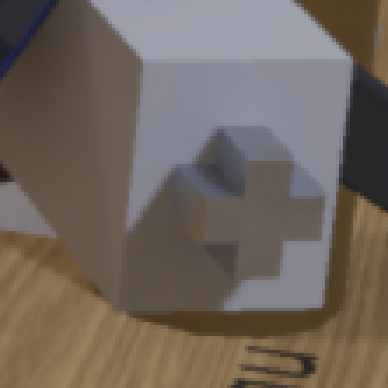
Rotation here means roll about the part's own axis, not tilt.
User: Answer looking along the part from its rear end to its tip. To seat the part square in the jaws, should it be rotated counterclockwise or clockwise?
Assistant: counterclockwise
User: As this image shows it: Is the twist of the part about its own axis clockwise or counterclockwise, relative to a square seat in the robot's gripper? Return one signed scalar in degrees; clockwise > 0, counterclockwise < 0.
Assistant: -32
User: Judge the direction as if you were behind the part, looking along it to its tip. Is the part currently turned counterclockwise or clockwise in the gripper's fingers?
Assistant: clockwise
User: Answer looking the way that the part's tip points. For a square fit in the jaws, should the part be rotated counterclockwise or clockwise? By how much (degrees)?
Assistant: counterclockwise, 32°
